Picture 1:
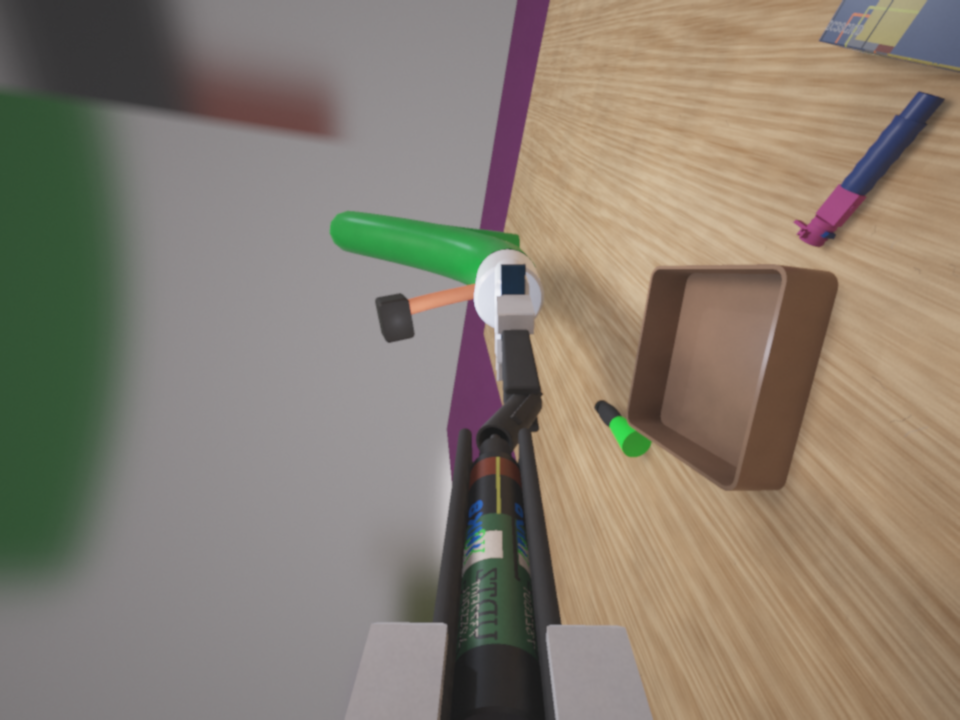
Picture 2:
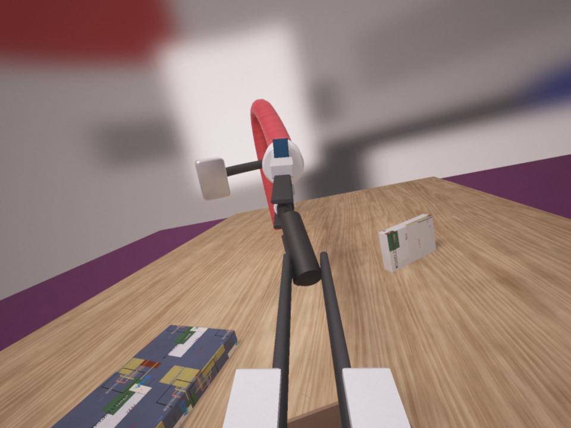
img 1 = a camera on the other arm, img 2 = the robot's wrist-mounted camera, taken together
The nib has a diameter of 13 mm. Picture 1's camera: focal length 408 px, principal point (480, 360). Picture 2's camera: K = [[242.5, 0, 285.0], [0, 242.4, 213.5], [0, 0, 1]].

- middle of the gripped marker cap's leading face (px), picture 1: (494, 442)
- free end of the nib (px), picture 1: (495, 438)
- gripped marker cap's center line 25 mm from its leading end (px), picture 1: (511, 421)
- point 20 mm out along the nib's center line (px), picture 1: (494, 412)
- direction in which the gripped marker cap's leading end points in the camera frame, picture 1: [-0.36, 0.21, -0.91]
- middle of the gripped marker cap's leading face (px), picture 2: (290, 218)
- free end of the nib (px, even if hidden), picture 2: (284, 217)
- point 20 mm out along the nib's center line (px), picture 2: (284, 229)
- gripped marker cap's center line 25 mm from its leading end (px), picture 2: (298, 243)
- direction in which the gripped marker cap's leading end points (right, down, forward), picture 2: [-0.20, -0.65, 0.73]
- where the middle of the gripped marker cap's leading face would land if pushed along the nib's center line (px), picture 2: (290, 216)
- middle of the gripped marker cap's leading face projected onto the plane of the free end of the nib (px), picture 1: (494, 448)
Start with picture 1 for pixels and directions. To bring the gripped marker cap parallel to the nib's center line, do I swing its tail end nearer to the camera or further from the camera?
nearer
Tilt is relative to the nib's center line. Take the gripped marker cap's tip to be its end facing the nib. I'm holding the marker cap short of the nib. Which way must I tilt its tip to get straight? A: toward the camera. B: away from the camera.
B
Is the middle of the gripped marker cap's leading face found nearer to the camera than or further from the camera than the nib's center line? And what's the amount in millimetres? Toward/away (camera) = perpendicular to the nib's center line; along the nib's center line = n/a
further, 5 mm
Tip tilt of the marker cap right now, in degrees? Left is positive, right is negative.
+19°
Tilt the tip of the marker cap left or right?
Right
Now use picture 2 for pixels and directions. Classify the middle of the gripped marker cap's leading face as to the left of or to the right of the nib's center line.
right
